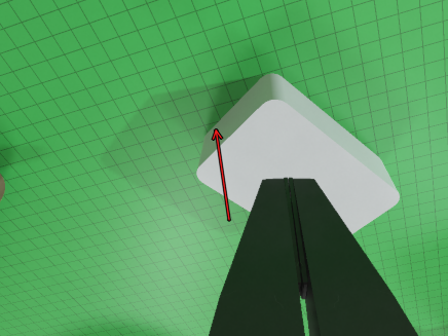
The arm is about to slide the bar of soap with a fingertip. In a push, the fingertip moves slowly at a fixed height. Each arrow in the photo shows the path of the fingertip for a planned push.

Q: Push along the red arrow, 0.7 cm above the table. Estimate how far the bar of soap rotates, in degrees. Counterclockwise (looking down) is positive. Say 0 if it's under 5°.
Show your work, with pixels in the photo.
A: The push goes from (229, 219) to (216, 130).
In the photo, it goes mostly up.
The center of mass is at (297, 169). Projected to the push's height, it's at (296, 163).
The push's line passes left of the center of mass.
Pushing up, left of the center of mass, turns it clockwise.
Answer: -27
